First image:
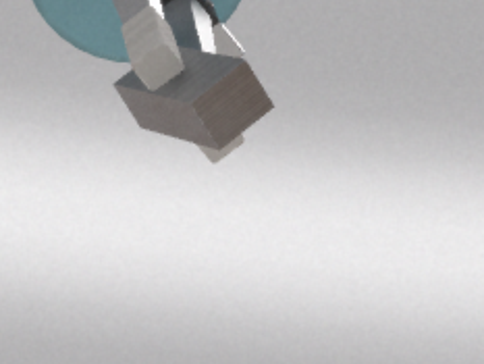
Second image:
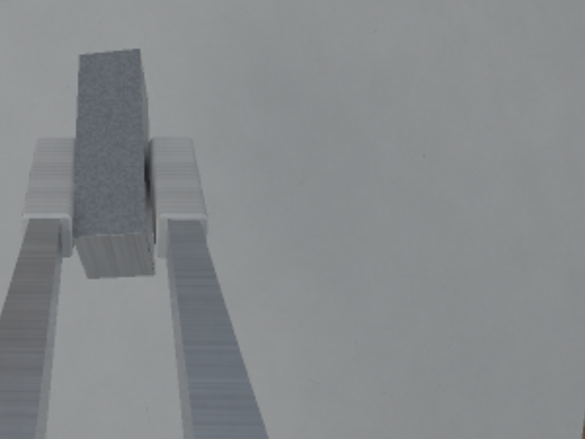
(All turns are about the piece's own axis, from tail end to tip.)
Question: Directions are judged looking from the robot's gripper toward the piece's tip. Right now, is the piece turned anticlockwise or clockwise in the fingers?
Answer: anticlockwise
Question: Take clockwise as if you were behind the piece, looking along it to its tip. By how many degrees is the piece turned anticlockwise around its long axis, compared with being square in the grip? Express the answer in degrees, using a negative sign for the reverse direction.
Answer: 7.8
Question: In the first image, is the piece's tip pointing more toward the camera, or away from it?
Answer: toward
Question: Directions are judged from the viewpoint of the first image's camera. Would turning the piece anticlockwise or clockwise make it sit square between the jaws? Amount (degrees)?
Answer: 7.8° anticlockwise
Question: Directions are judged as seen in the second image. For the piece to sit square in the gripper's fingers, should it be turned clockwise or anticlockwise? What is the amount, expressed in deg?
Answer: 7.8° clockwise
